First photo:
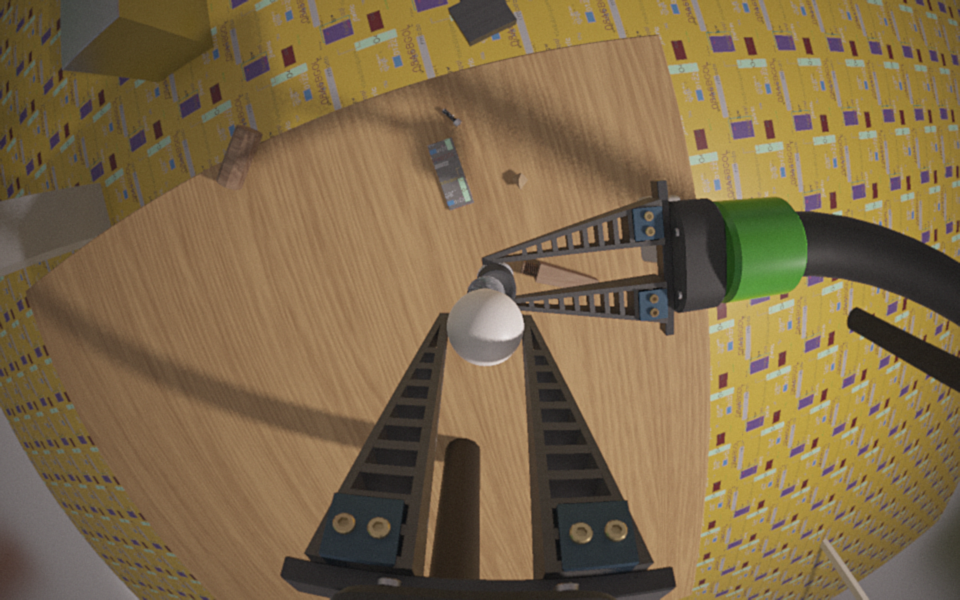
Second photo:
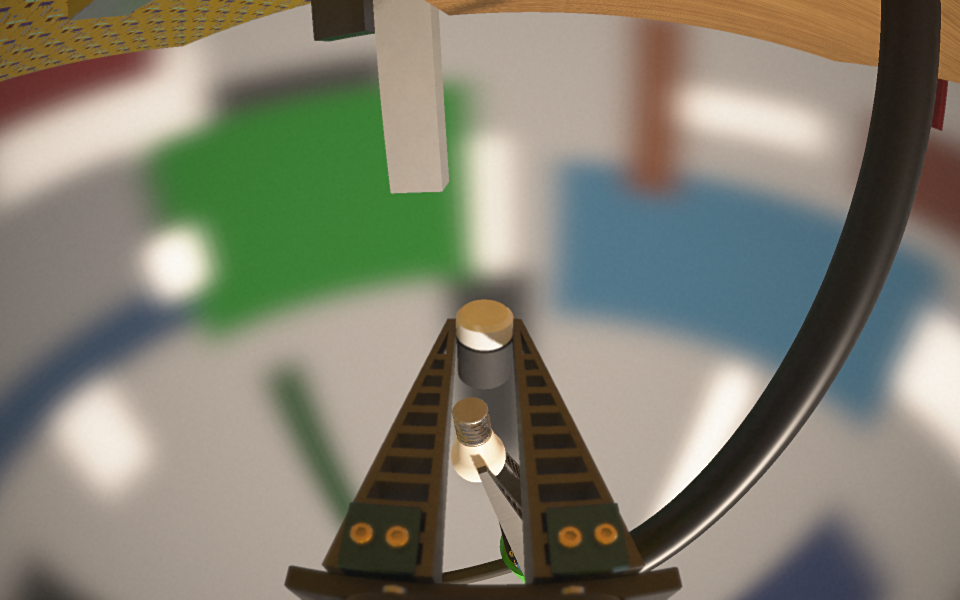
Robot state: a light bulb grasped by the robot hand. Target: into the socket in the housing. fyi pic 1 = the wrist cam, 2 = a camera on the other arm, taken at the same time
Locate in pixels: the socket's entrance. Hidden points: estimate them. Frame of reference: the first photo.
(496,290)
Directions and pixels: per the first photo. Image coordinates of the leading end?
(485,293)
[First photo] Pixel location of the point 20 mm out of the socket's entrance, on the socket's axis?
(496,300)
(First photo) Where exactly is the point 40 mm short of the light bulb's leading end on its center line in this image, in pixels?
(485,333)
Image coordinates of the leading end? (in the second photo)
(469,409)
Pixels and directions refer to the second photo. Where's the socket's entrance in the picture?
(483,372)
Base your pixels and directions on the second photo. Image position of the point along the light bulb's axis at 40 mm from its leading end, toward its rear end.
(479,460)
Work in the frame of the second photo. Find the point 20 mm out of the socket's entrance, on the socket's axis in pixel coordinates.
(483,406)
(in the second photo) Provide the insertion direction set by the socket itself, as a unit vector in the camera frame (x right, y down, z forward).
[0.01, -0.85, -0.52]
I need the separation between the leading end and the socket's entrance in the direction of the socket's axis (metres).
0.0263 m
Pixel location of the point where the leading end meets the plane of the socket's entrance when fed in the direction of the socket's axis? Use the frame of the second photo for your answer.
(469,365)
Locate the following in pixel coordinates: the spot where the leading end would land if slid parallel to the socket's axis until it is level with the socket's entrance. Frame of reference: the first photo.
(486,280)
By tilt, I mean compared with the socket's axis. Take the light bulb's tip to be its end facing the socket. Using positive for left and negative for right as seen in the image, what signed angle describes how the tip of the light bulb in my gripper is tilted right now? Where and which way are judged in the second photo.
6°
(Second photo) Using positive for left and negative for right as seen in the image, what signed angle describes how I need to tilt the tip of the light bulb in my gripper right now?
-6°
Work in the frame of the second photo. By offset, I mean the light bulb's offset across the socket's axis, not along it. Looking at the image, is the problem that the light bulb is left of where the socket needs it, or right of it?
It's left of it.
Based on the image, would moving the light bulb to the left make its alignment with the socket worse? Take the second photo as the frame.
Yes
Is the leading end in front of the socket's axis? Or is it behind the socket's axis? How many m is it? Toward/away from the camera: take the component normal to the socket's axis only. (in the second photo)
behind, 0.0043 m
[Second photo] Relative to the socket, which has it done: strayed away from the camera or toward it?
away
